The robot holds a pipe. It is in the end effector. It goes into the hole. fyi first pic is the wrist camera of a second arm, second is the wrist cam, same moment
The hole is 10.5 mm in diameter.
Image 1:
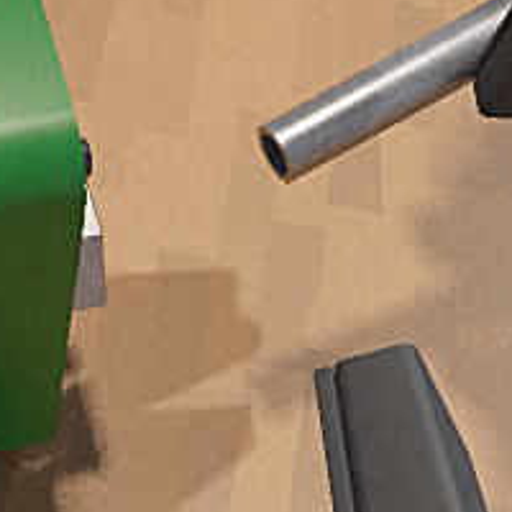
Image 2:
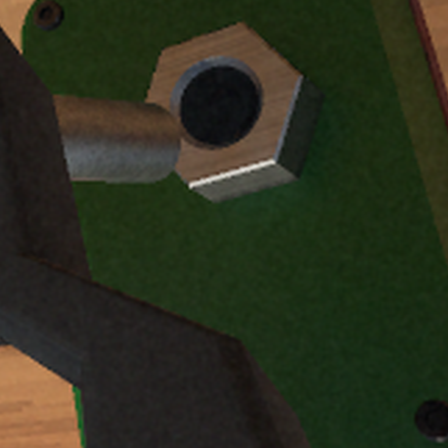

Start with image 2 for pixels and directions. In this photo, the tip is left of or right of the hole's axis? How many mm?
Right, 1.1 mm
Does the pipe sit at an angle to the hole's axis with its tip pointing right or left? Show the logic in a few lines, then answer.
Tip at [148, 142]
10 mm back along its center line: [87, 139]
If it were straight, that would be at [106, 116]
The difference has a component of 23.2 px left
At about 8.85 px/mm, that's 23.2 / 8.85 = 2.6 mm
Its rear end leans asin(2.6 / 10) = 15° that way, so its tip points right
=> Right
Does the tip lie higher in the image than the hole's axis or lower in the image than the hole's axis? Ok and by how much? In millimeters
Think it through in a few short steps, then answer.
Tip at [148, 142], hole at [215, 102]
Gap along the axis ≈ 25.0 mm
Pushed straight in, it lands at [237, 199]
Its miss has a component of 100.0 px down in the image
Scale that way ≈ 7.64 px/mm
Offset = 100.0 / 7.64 = 13.1 mm
=> Lower, 13.1 mm
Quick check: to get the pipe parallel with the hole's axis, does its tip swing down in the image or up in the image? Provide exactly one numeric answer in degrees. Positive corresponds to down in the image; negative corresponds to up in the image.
+10
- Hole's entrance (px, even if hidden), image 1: [87, 237]
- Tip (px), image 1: [274, 154]
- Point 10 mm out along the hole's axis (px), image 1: [156, 225]
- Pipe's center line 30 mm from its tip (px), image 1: [462, 51]
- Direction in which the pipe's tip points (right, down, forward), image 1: [-0.87, 0.48, -0.07]
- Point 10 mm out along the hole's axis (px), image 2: [181, 77]
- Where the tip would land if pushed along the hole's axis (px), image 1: [95, 185]
